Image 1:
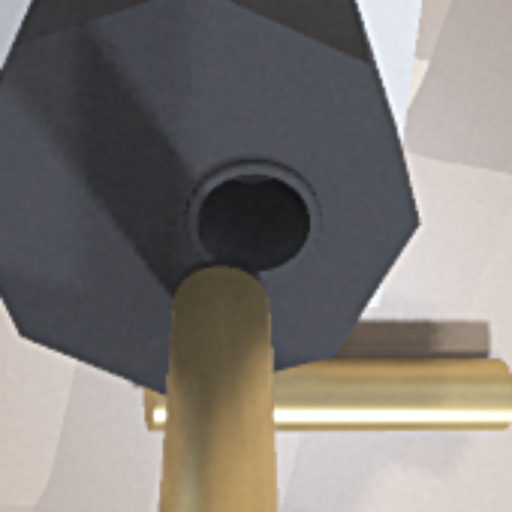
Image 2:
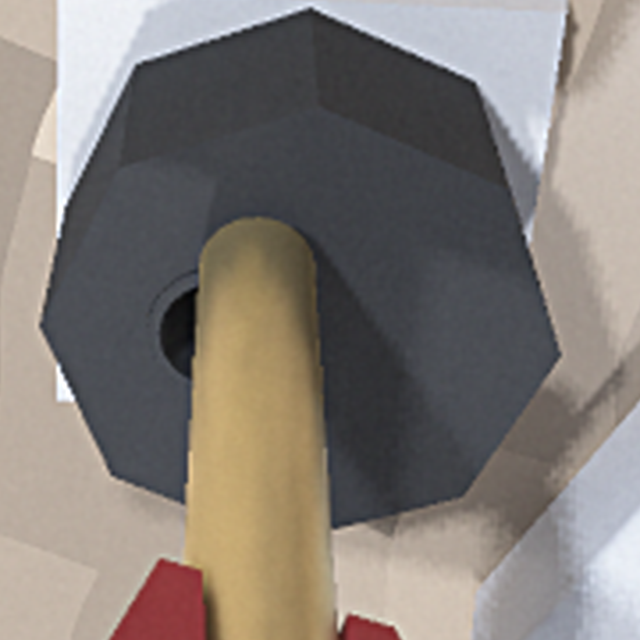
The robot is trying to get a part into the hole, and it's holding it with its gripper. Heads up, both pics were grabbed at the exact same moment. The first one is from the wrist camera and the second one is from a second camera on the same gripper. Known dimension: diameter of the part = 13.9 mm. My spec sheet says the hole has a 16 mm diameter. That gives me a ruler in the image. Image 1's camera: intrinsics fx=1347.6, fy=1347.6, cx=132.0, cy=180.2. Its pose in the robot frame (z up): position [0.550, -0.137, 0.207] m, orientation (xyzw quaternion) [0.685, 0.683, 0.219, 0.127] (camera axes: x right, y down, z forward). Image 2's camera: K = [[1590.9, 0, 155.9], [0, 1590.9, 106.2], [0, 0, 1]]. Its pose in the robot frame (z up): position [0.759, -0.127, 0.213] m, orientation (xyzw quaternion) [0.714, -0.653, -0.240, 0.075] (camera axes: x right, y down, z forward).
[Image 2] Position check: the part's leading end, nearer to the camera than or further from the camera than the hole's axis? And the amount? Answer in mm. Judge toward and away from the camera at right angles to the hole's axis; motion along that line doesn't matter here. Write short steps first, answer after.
Image 2: tip at (256, 267), hole at (221, 335)
Image 1: tip at (221, 307), hole at (253, 224)
Let g be the gap along the axis, d the offset away from image 2's camera, and s the offset to the right in image 2
s ≈ 4.2 mm
In image 2 it looks -8.4 mm out along the axis: 0.56 g + 0.83 d - 0.02 s = -8.4
In image 1 it looks 11.9 mm out along the axis: 0.5 g - 0.87 d - 0.04 s = 11.9
Solving: g = 3.1 mm, d = -12.1 mm
Final answer: 12.1 mm nearer

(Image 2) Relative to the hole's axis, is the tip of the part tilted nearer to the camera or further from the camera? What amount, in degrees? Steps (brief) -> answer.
Tip at (256, 267)
50 mm back along its center line: (258, 550)
If it were straight, that would be at (258, 550)
The difference has a component of 0.0 px further from the camera
At about 8.3 px/mm, that's 0.0 / 8.3 = 0.0 mm
Its back end leans asin(0.0 / 50) = 0° that way
Final answer: 0 deg
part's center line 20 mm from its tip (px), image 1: (220, 393)
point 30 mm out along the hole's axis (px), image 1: (256, 347)
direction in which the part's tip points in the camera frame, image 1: [0.07, -0.47, 0.88]
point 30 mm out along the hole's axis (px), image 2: (216, 490)
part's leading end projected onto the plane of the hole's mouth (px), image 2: (256, 254)
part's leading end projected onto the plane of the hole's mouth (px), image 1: (221, 296)

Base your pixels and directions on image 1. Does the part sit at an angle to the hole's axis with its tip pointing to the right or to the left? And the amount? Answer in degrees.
0 deg
